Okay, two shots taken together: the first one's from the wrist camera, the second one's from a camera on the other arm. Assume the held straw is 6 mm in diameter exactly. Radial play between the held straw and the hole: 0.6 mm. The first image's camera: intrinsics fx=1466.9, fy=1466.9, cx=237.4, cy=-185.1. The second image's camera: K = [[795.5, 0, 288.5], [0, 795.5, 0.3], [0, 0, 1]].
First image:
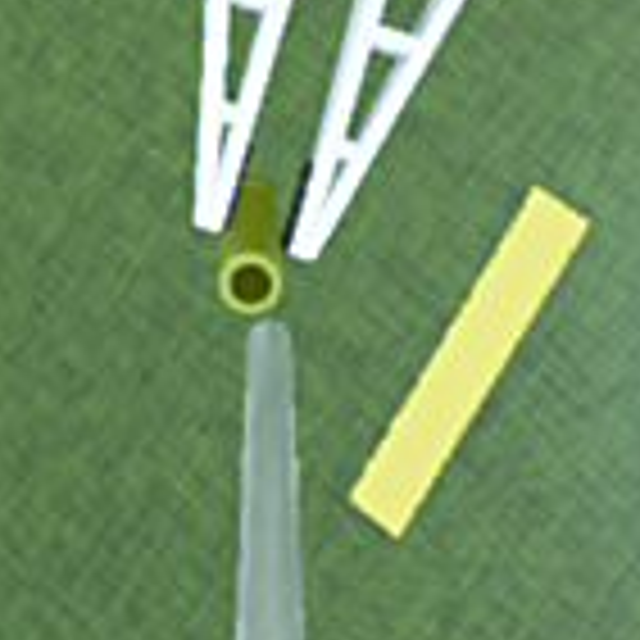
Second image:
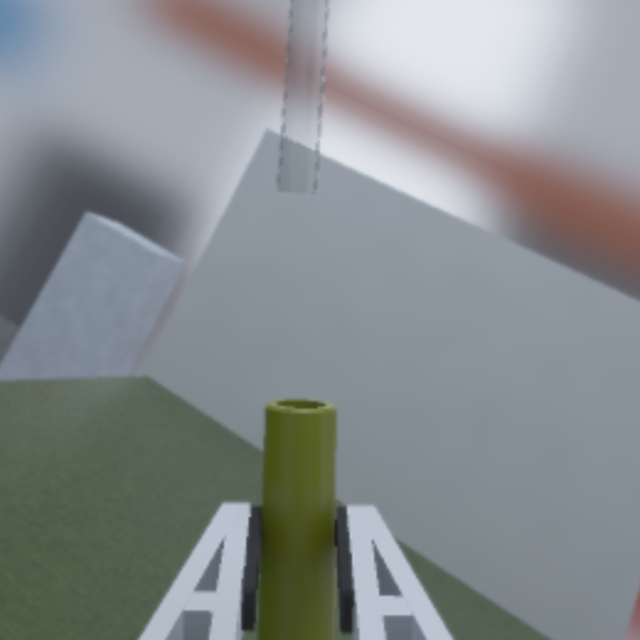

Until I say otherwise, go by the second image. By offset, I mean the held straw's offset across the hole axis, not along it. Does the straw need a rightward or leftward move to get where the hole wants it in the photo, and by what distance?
Rightward, 1.3 mm

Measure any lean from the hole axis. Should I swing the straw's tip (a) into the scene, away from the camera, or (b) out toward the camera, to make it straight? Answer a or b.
b

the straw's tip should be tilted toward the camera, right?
yes

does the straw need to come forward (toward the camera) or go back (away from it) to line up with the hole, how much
back, 5.0 mm

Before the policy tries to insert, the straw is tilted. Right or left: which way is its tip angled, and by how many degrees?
Left, 3 degrees

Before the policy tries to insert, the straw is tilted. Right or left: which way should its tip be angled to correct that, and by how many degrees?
Right, 3 degrees

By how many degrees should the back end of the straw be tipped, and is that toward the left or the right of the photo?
3°, toward the left.
